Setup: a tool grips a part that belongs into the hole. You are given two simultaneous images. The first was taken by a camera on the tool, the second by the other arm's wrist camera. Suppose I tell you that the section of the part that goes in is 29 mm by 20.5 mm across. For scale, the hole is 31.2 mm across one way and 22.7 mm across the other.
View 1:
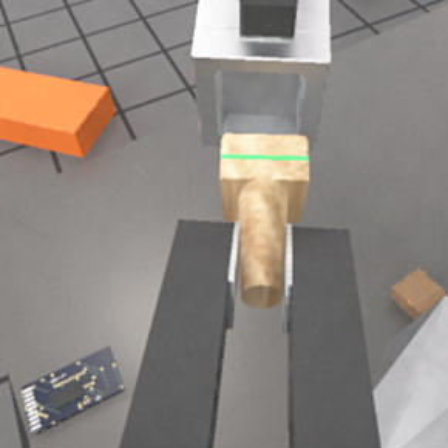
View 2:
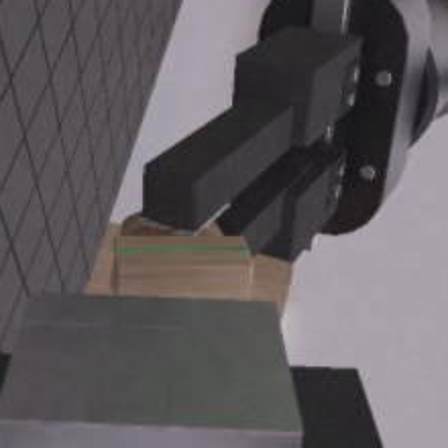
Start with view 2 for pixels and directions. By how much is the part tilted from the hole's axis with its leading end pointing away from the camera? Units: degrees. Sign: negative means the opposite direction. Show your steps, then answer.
Leading end at [183, 305]
30 mm back along its center line: [170, 234]
If it were straight, that would be at [181, 237]
The difference has a component of 3.4 px nearer to the camera
At about 3.56 px/mm, that's 3.4 / 3.56 = 1.0 mm
Its rear end leans asin(1.0 / 30) = 2° that way, so its leading end points further from the camera
Final answer: +2

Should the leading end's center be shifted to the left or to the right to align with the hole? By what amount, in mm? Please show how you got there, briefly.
Leading end at [183, 305], hole at [149, 374]
Gap along the axis ≈ 20.7 mm
Pushed straight in, it lands at [184, 367]
Its miss has a component of 34.9 px to the right
Scale that way ≈ 5.27 px/mm
Offset = 34.9 / 5.27 = 6.6 mm
Final answer: left, 6.6 mm

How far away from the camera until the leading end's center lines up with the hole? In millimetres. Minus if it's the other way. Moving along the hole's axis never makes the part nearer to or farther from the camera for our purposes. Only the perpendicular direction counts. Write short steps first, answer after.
View 2: leading end at [183, 305], hole at [149, 374]
View 1: leading end at [263, 159], hole at [259, 108]
Let g be the gap along the axis, d the offset away from view 2's camera, and s the offset to the right in view 2
s ≈ 6.6 mm
In view 2 it looks 14.5 mm out along the axis: 0.62 g - 0.78 d + 0.03 s = 14.5
In view 1 it looks 13.0 mm out along the axis: 0.81 g - 0.01 d - 0.58 s = 13.0
Solving: g = 20.8 mm, d = -1.8 mm
Final answer: +1.8
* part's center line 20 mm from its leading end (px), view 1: [262, 234]
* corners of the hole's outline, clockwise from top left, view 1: [217, 72], [303, 76], [295, 139], [221, 136]
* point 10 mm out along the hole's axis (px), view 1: [257, 138]
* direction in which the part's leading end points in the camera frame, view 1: [0.03, -0.88, 0.48]
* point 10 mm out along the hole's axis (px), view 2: [150, 342]
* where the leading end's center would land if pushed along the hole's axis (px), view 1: [266, 95]
